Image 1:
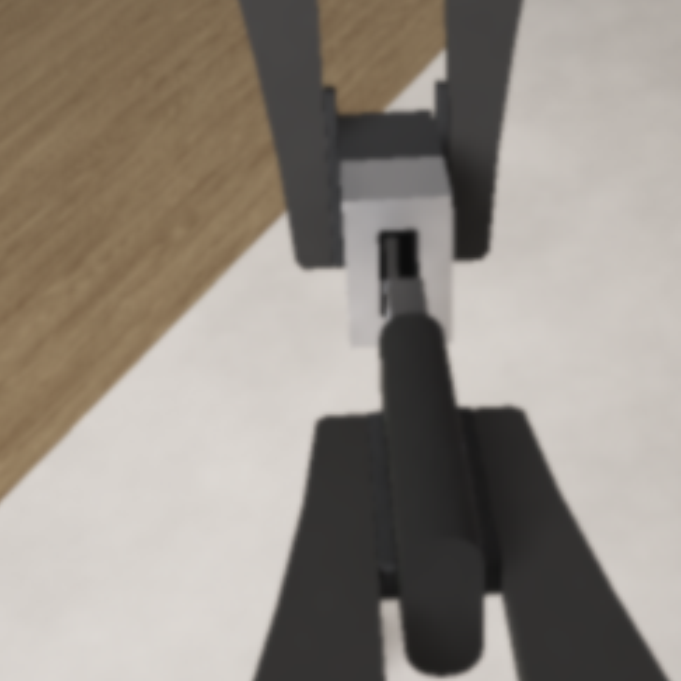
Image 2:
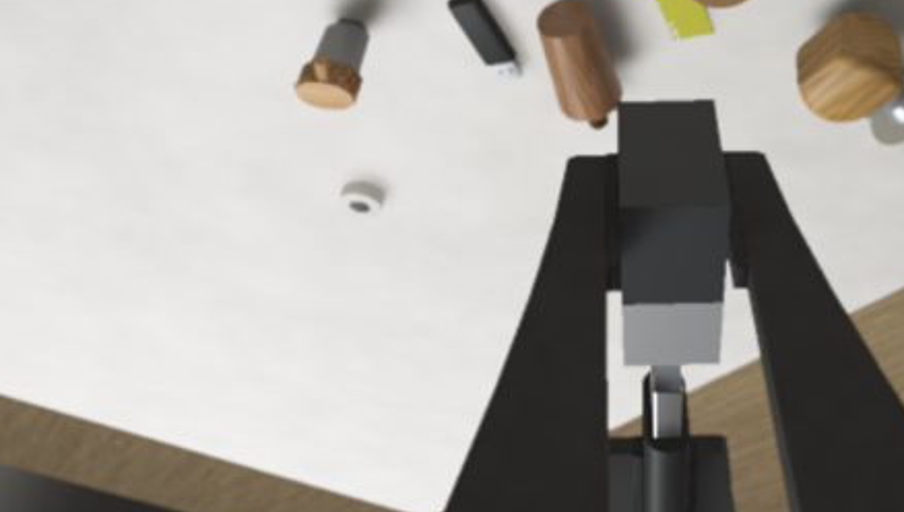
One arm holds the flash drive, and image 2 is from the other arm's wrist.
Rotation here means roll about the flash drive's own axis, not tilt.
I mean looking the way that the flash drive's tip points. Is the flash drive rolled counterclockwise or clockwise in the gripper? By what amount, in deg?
0°
